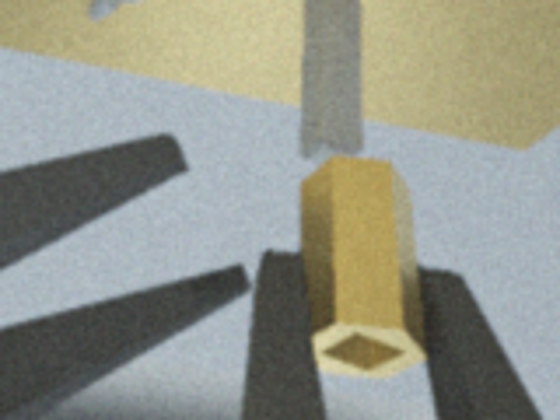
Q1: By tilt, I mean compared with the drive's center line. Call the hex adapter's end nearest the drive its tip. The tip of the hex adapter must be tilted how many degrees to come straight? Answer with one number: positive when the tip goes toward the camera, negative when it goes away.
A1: +12°
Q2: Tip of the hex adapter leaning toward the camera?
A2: No
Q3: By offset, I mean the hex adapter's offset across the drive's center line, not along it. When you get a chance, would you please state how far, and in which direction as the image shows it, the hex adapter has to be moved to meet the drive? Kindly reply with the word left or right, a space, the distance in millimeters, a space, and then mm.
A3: left 4.4 mm
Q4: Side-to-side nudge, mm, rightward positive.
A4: -4.4 mm
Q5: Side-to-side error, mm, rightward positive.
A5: 4.4 mm
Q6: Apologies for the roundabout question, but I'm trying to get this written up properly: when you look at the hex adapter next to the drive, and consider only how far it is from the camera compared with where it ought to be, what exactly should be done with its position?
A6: Move it farther from the camera
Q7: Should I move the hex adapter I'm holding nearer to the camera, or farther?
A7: I should move it farther.
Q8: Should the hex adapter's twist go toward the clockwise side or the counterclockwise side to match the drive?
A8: counterclockwise
